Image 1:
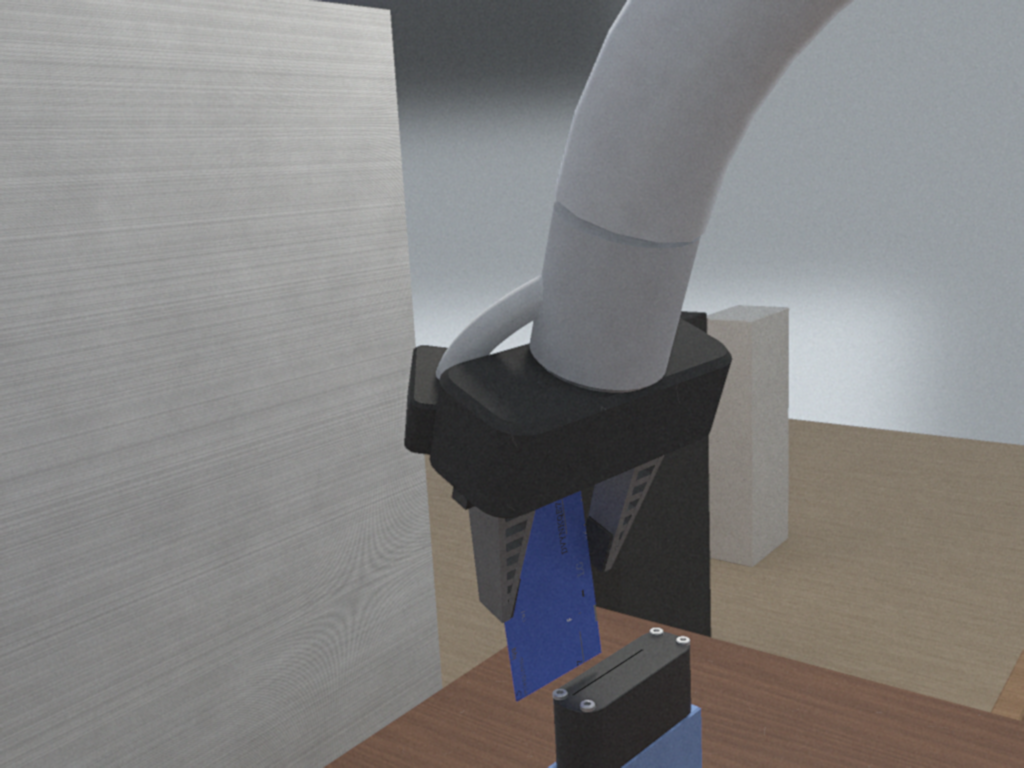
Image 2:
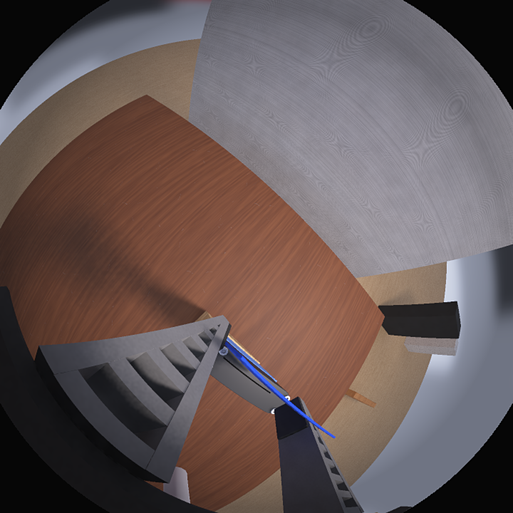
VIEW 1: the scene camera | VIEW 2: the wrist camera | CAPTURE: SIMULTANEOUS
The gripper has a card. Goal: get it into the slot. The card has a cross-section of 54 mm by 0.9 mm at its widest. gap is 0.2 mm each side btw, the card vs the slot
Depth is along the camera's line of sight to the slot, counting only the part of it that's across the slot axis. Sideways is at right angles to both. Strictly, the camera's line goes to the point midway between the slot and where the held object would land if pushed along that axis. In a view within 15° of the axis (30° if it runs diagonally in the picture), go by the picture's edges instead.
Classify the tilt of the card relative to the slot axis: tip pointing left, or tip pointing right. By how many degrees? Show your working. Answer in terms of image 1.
Tip at [560, 676]
50 mm back along its center line: [546, 575]
If it were straight, that would be at [555, 574]
The difference has a component of 9.2 px left
At about 2.23 px/mm, that's 9.2 / 2.23 = 4.1 mm
Its rear end leans asin(4.1 / 50) = 5° that way, so its tip points right
So: 5° right

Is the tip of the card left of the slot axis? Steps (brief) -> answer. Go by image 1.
Tip at [560, 676], slot at [609, 671]
Gap along the axis ≈ 6.2 mm
Pushed straight in, it lands at [560, 688]
Its miss has a component of 48.8 px left
Scale that way ≈ 2.14 px/mm
Offset = 48.8 / 2.14 = 22.8 mm
So: yes

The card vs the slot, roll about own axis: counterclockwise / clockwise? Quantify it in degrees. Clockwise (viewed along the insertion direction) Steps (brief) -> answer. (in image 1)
Across its tip, its midline runs from [518, 700] to [599, 653]
Matched to the slot, that would run from [523, 702] to [594, 652]
So it's rolled about 6° clockwise
So: 6° clockwise

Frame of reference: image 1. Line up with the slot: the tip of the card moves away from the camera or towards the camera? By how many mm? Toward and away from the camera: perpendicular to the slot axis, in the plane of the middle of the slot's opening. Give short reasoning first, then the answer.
Image 1: tip at [560, 676], slot at [609, 671]
Image 2: tip at [234, 353], slot at [248, 377]
Let g be the gap along the axis, d the offset away from image 1's camera, and s the offset to the right in image 1
s ≈ -22.7 mm
In image 1 it looks -1.9 mm out along the axis: 0.88 g + 0.48 d + 0.01 s = -1.9
In image 2 it looks 1.3 mm across the axis (right is positive): 0.82 d - 0.57 s = 1.3
Solving: g = 5.8 mm, d = -14.2 mm
So: 14.2 mm away
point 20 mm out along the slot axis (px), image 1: [607, 632]
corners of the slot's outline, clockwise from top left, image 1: [572, 693], [640, 650], [642, 650], [575, 694]
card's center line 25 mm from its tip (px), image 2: [243, 363]
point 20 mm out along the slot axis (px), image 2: [256, 388]
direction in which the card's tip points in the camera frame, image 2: [-0.33, 0.27, 0.90]
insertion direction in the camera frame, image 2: [-0.33, 0.19, 0.93]
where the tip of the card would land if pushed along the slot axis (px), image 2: [232, 351]
